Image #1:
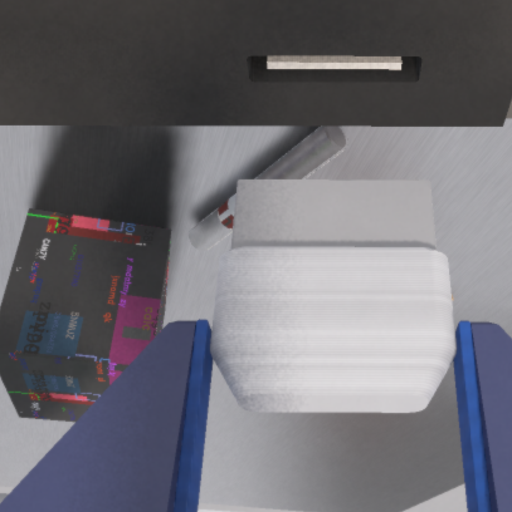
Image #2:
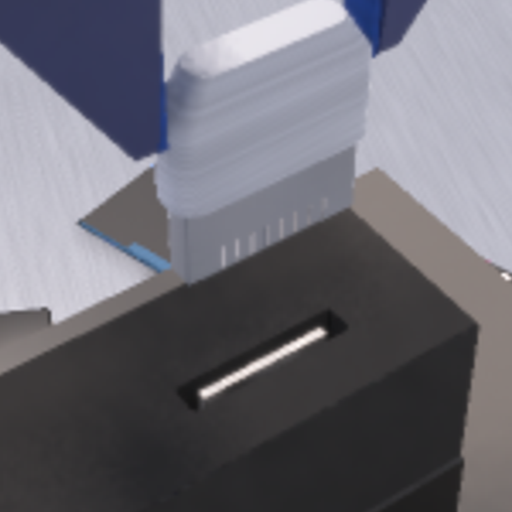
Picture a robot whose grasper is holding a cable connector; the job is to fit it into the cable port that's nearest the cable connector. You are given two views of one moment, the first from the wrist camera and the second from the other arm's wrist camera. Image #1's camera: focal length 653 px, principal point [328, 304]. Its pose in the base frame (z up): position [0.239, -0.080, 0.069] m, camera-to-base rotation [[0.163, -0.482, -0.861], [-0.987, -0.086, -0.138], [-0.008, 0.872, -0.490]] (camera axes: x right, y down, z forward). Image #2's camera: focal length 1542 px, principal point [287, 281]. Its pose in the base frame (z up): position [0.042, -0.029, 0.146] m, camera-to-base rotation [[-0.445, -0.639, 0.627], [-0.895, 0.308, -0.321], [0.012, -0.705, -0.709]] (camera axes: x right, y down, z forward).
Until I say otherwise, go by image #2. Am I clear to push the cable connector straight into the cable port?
Yes. It's lined up and straight, so guide it straight in.
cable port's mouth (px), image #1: [334, 69]
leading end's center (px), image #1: [333, 188]
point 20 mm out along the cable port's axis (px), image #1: [333, 169]
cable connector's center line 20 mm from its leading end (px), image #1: [333, 318]
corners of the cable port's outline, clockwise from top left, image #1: [246, 55], [422, 56], [418, 82], [249, 82]
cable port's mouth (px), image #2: [263, 358]
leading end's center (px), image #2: [264, 235]
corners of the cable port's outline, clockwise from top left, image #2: [173, 389], [329, 307], [350, 328], [193, 412]
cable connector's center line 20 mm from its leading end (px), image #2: [264, 112]
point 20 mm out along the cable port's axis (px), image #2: [263, 254]
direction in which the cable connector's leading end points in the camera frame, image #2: [-0.01, 0.71, 0.71]
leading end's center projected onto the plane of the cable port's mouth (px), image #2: [263, 358]
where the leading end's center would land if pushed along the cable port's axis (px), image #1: [334, 69]

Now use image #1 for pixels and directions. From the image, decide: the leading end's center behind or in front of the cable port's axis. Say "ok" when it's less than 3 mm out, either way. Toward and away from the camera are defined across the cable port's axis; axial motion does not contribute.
ok
